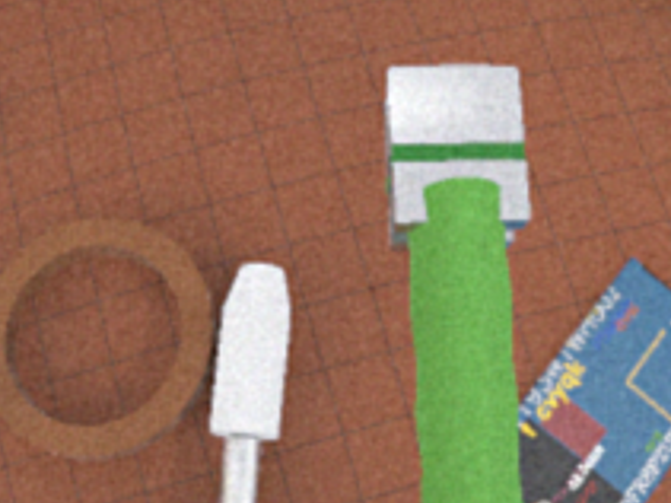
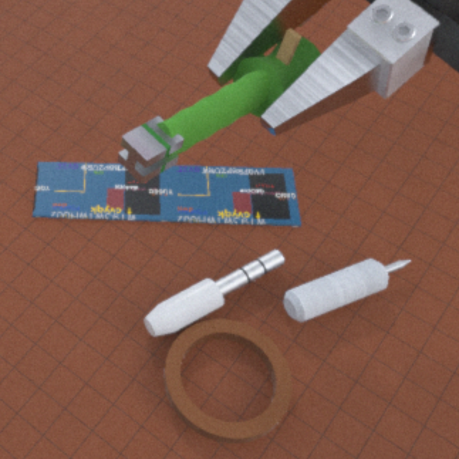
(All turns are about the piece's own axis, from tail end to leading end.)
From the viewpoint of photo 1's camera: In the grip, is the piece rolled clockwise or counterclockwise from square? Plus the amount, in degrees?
clockwise, 5°
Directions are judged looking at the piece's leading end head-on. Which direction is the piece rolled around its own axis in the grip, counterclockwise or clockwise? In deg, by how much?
counterclockwise, 5°
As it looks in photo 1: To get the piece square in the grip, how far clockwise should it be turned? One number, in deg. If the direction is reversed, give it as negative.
-5
